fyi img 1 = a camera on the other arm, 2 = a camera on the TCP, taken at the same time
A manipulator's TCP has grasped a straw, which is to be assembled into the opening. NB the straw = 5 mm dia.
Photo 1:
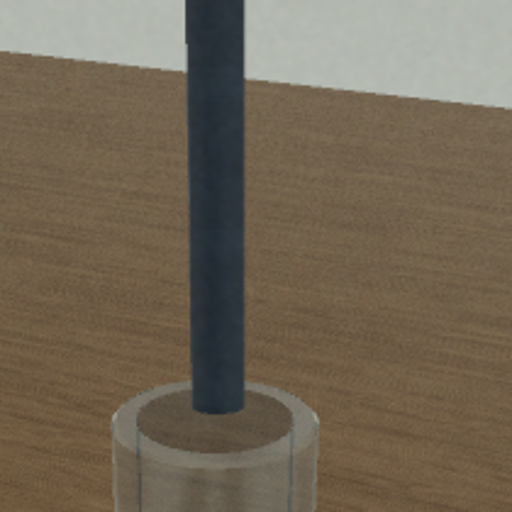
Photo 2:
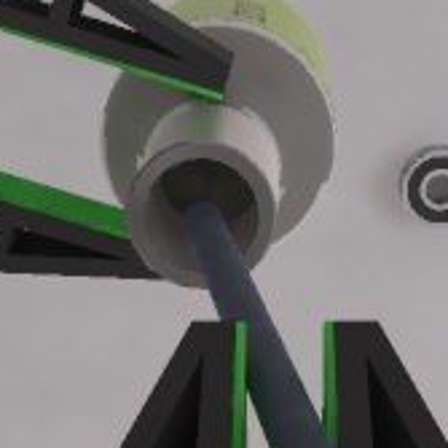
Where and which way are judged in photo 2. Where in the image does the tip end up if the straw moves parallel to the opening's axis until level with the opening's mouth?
[202, 218]

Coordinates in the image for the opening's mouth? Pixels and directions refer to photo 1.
[215, 418]

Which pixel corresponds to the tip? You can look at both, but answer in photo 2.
[202, 220]

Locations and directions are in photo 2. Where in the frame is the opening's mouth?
[201, 216]

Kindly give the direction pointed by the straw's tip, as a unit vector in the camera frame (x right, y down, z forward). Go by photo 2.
[-0.13, -0.36, 0.92]

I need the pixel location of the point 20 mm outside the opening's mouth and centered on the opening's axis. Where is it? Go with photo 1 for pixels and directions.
[216, 201]

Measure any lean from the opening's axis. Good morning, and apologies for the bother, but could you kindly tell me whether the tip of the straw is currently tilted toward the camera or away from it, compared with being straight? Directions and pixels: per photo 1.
Toward

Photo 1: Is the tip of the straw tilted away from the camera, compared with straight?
No

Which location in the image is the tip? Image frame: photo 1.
[218, 407]

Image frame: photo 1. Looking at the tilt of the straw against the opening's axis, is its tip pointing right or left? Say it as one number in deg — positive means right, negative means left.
+1

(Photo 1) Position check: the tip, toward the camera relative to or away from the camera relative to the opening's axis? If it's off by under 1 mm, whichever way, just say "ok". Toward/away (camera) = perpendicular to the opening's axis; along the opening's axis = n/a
ok

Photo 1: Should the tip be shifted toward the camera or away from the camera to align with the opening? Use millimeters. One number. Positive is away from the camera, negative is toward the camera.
0

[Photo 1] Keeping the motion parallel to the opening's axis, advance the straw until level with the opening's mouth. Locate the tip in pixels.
[218, 417]

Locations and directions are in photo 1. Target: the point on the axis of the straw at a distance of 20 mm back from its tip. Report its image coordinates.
[216, 180]

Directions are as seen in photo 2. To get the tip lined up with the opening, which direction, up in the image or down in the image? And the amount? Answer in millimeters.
0 mm

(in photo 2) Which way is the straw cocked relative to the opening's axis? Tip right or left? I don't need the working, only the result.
left

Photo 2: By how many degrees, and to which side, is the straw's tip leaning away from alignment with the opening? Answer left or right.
8 degrees, left
